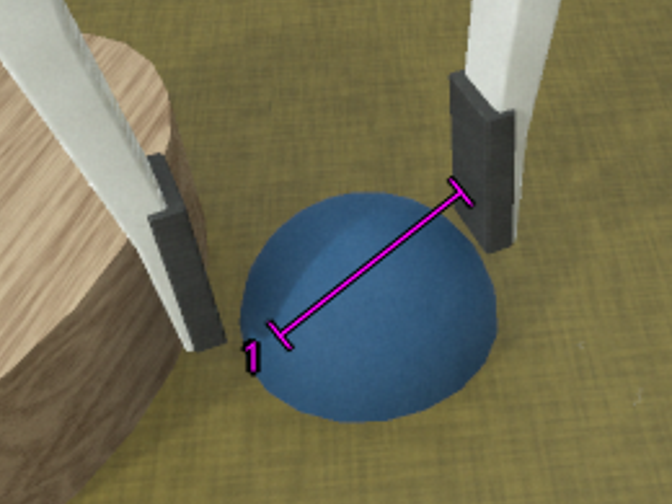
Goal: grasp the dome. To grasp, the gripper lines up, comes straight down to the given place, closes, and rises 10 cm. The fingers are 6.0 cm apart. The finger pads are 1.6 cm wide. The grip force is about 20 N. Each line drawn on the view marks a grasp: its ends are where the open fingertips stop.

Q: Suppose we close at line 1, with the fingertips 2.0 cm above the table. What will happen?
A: It slips out of the fingers as they lift.
